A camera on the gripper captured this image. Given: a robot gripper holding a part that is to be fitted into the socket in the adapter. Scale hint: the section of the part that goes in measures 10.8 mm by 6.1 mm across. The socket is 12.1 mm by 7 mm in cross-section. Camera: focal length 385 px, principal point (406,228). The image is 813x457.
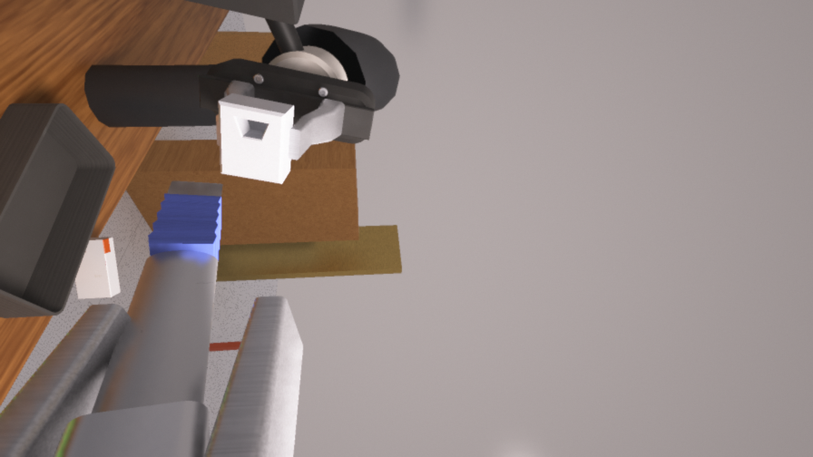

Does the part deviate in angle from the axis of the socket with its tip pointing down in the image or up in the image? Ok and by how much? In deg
3 deg up

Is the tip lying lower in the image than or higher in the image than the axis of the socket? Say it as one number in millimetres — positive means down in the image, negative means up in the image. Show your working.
Tip at (198,191), socket at (251,129)
Gap along the axis ≈ 63.3 mm
Pushed straight in, it lands at (269,124)
Its miss has a component of 5.4 px up in the image
Scale that way ≈ 2.61 px/mm
Offset = 5.4 / 2.61 = 2.1 mm
Final answer: -2.1

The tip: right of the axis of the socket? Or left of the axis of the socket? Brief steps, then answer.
Tip at (198,191), socket at (251,129)
Gap along the axis ≈ 63.3 mm
Pushed straight in, it lands at (269,124)
Its miss has a component of 18.9 px right
Scale that way ≈ 2.6 px/mm
Offset = 18.9 / 2.6 = 7.3 mm
Final answer: Right

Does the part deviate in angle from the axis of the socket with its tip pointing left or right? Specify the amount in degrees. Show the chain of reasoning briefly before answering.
Tip at (198,191)
50 mm back along its center line: (164,345)
If it were straight, that would be at (35,348)
The difference has a component of 110.7 px right
At about 7.45 px/mm, that's 110.7 / 7.45 = 14.9 mm
Its rear end leans asin(14.9 / 50) = 17° that way, so its tip points left
Final answer: 17 deg left
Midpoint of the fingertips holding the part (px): (203,328)
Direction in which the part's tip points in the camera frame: [-0.33, -0.51, 0.79]
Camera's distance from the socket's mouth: 16.6 cm
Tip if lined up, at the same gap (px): (171,199)
